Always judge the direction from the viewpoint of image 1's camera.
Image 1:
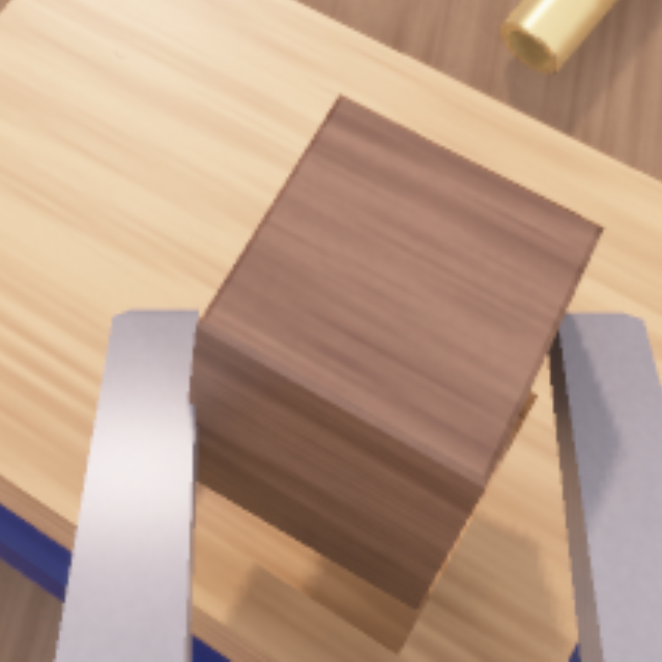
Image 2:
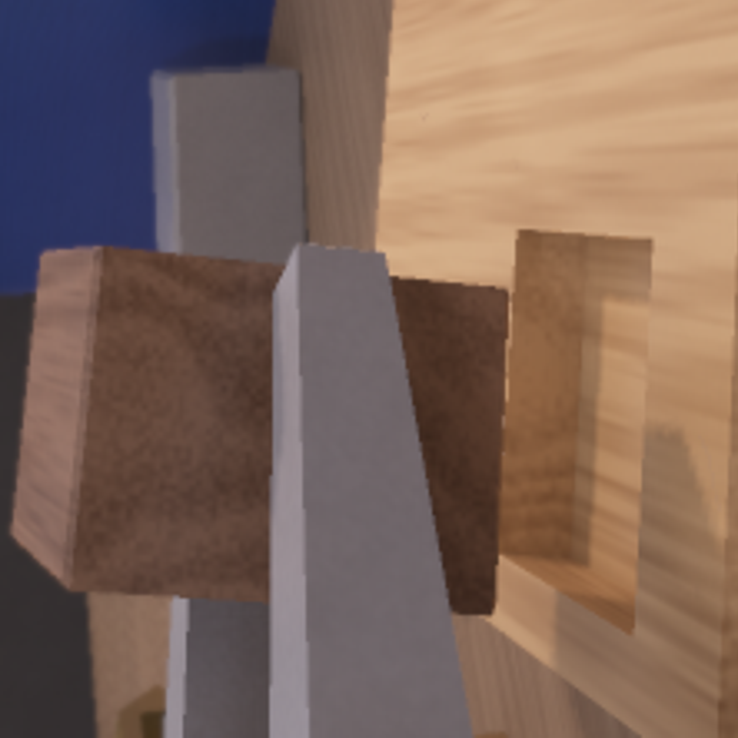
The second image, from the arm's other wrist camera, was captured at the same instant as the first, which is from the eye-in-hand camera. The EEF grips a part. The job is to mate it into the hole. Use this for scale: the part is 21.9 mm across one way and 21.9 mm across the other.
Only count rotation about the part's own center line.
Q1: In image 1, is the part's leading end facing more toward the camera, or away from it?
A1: away
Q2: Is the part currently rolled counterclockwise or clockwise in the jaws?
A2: clockwise
